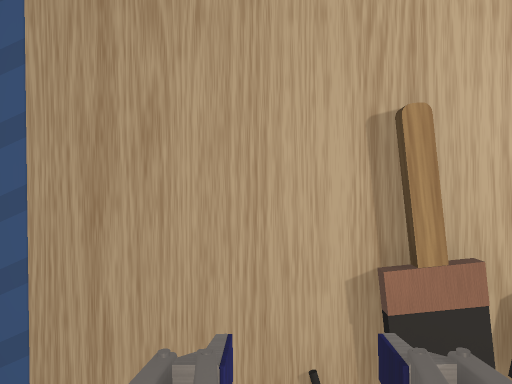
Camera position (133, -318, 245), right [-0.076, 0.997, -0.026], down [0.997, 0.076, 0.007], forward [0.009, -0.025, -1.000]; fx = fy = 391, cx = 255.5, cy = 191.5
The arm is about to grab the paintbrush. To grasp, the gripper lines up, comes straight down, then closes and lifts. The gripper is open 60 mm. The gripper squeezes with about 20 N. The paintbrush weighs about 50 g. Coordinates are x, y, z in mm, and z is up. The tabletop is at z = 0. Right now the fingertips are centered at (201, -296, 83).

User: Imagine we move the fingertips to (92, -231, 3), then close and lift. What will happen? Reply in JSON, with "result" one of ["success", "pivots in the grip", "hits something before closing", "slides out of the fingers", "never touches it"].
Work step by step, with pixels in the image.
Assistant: Open fingertips: (362, 134) and (461, 132)
Their height above the table: 3 mm
Way in: clear.
The fingers overlap it by 9 mm from their tips.
Width at the pads: 19 mm
Once gripped, the pads press on it head-on.
Weight: about 50 g
Center of mass: (430, 275), 87 mm horizontally from the middle of where it's gripped
The pads can hold that.
Answer: {"result": "success"}
